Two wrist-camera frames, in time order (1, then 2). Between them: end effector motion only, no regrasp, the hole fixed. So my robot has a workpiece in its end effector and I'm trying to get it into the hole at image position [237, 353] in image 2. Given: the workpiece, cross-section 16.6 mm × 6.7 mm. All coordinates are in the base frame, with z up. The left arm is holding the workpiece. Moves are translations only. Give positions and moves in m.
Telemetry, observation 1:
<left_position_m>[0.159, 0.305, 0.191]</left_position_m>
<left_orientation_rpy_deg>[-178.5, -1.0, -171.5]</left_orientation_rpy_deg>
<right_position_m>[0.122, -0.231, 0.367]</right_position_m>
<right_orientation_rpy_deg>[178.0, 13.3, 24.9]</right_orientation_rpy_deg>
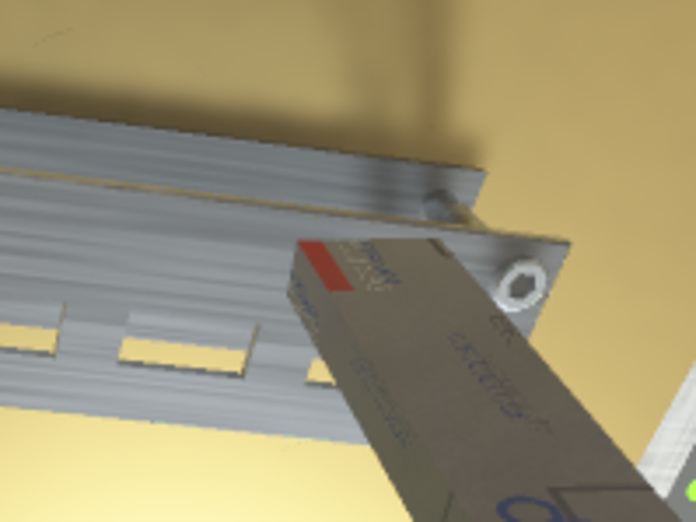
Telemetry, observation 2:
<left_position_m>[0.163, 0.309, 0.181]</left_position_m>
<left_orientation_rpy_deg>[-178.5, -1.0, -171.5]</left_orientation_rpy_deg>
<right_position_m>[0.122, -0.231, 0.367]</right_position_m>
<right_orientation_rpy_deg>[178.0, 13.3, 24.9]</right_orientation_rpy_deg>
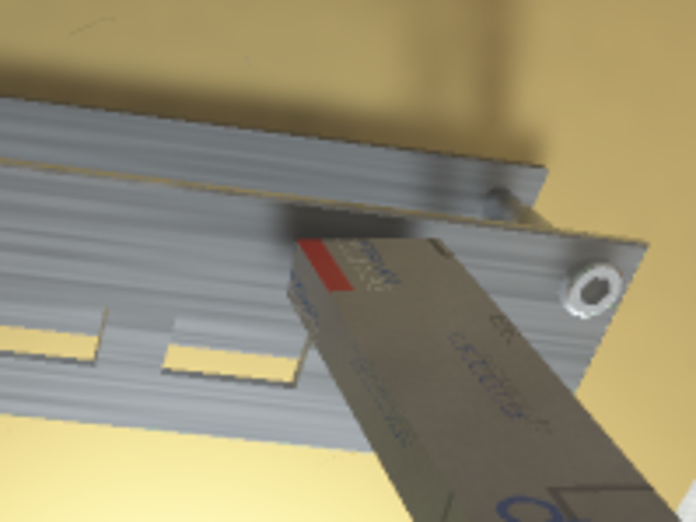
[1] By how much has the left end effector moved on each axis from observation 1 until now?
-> [0.004, 0.004, -0.010]
